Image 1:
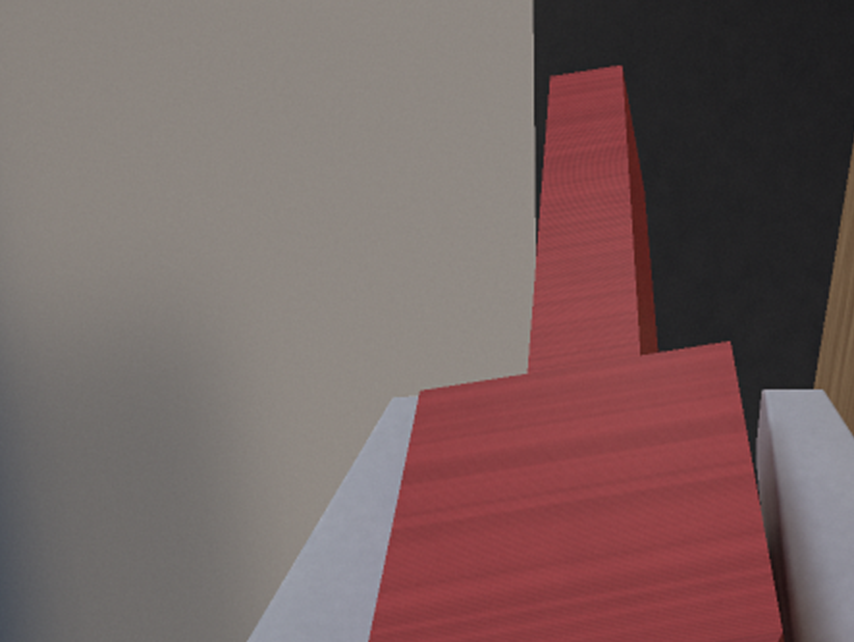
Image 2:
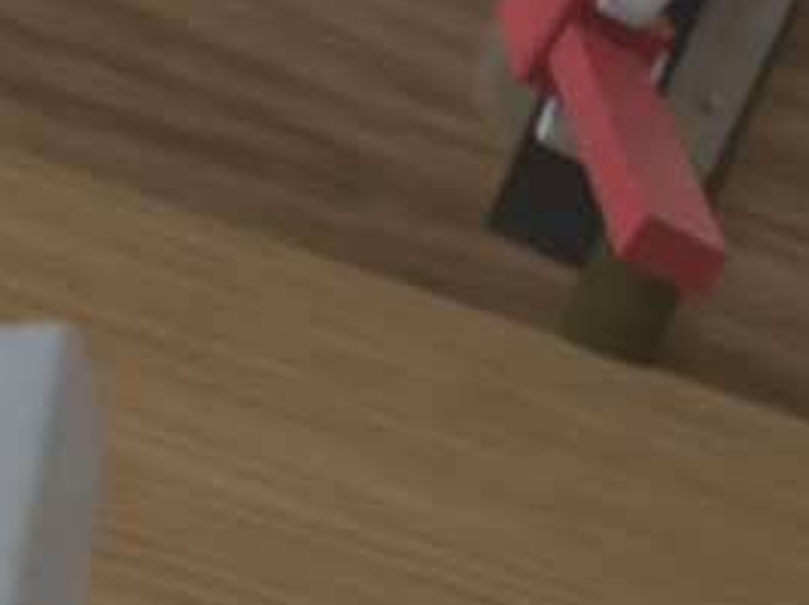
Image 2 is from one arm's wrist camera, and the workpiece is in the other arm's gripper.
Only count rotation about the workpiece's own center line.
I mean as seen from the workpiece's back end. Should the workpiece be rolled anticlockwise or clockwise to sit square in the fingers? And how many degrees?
Clockwise, 9.1 degrees
